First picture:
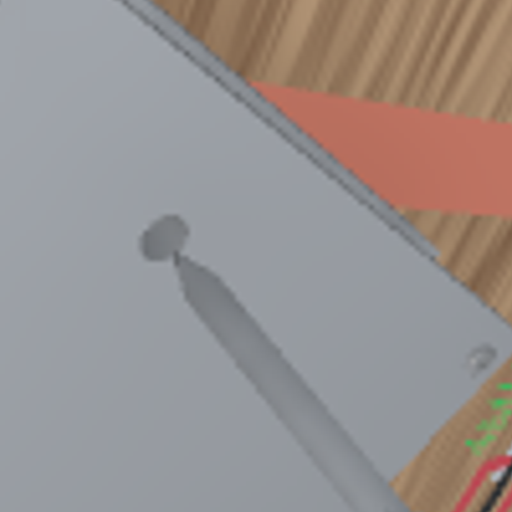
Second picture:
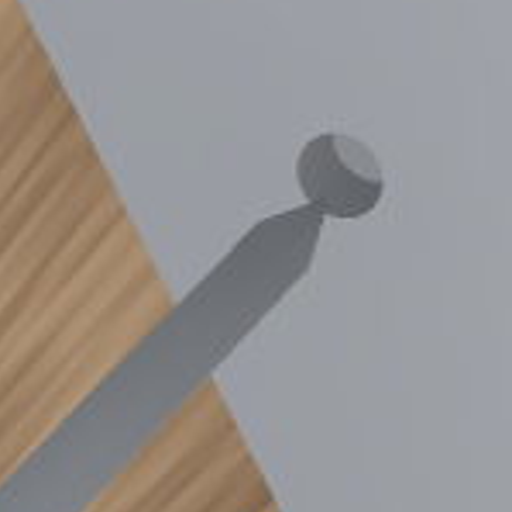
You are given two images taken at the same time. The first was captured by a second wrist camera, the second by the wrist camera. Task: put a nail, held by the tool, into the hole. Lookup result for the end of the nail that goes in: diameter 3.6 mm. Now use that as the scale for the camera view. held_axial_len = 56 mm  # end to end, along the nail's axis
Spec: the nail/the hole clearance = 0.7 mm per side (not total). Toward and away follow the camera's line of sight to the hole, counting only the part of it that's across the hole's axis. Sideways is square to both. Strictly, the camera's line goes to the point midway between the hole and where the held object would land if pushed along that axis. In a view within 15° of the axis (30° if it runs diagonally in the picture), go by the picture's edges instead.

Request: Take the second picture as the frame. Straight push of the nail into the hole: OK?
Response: Yes. It's lined up and straight, so push it straight in.
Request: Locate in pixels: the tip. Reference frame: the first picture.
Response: [174, 253]
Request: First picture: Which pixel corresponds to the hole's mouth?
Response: [164, 238]
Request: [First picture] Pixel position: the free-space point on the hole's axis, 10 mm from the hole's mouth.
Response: [216, 303]
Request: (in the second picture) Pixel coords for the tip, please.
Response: [323, 203]
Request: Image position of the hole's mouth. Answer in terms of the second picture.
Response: [339, 176]
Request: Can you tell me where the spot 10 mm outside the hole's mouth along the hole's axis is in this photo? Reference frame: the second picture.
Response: [259, 259]
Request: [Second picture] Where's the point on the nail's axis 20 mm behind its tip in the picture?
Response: [150, 384]
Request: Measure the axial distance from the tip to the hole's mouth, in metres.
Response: 0.003
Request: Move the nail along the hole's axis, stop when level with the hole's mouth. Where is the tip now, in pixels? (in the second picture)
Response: [343, 182]
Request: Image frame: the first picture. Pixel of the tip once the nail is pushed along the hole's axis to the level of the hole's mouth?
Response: [161, 237]
